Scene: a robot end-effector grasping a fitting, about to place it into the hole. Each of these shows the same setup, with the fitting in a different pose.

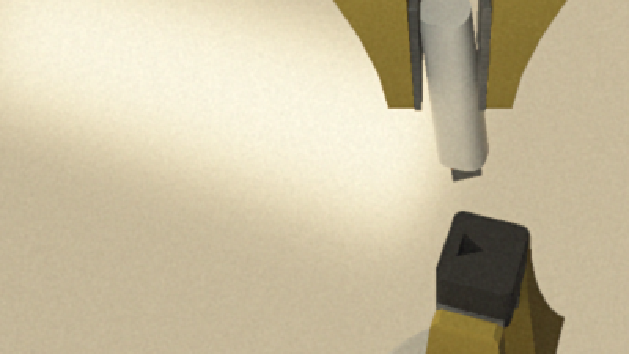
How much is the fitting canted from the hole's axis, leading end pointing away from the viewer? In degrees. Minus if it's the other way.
5
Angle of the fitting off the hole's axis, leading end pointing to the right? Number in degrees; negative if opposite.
5
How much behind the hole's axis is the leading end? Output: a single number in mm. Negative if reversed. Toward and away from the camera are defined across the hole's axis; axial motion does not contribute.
-0.8
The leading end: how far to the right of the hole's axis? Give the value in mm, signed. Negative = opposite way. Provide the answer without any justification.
-1.0
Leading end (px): (465, 171)
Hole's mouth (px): (468, 246)
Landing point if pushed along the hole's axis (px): (463, 249)

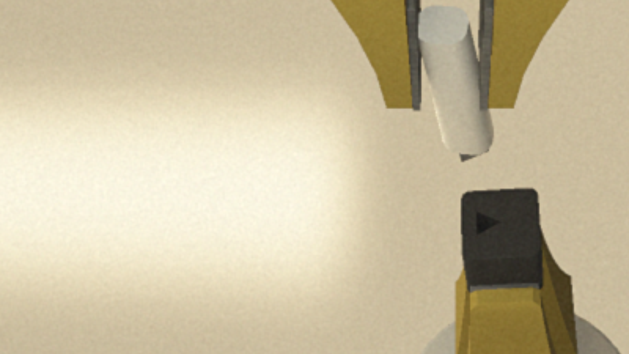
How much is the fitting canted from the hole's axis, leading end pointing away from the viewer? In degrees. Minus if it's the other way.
14
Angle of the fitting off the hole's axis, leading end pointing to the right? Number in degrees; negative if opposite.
2
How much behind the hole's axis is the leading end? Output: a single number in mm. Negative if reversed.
-1.6
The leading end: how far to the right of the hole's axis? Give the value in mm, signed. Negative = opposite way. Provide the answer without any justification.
-0.7
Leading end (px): (472, 150)
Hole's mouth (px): (484, 222)
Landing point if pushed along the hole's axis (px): (482, 229)

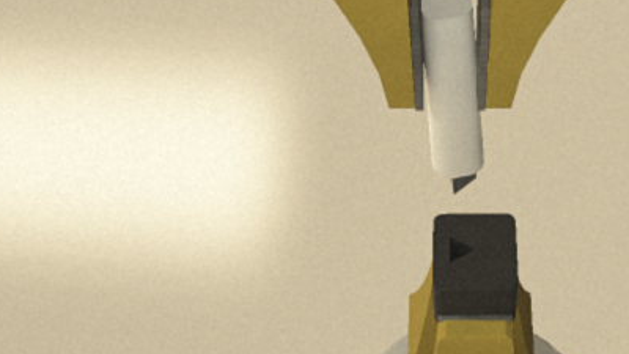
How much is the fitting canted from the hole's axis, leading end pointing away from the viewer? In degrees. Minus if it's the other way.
0
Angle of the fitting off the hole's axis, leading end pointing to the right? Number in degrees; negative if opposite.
2
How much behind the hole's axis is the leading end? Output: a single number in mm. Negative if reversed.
4.0
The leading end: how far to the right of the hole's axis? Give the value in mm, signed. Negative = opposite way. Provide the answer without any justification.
0.4
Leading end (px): (459, 181)
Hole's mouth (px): (458, 249)
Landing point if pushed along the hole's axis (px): (459, 233)

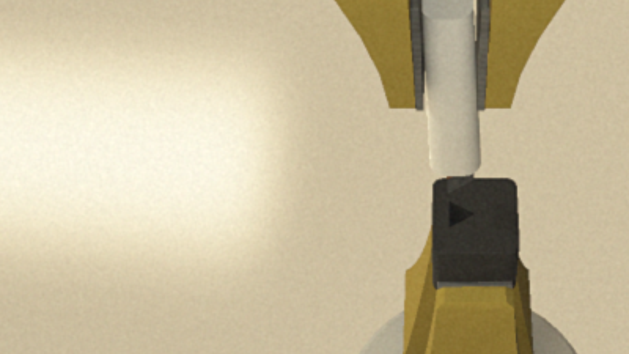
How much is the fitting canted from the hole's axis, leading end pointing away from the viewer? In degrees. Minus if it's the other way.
0
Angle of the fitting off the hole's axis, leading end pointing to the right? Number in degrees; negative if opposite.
2
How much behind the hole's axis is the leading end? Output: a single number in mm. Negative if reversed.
1.2
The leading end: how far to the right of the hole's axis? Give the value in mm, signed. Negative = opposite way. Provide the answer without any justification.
-0.3
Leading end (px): (456, 180)
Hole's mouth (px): (458, 214)
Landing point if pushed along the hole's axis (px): (456, 208)

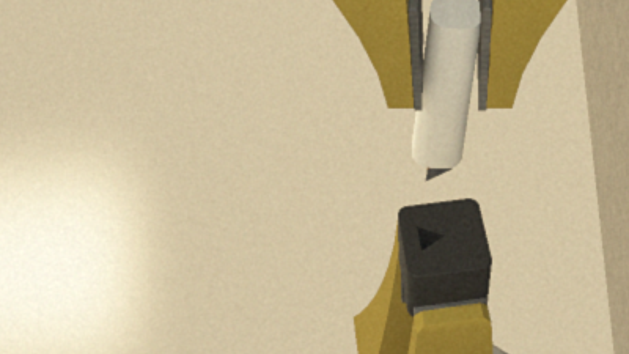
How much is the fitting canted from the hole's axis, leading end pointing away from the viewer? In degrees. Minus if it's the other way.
9
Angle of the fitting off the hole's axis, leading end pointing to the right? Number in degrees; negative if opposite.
-3
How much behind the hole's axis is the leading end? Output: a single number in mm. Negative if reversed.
3.4
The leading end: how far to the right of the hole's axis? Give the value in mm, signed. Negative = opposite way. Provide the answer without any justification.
1.0
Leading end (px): (434, 169)
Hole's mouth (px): (427, 237)
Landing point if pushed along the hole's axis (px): (432, 224)
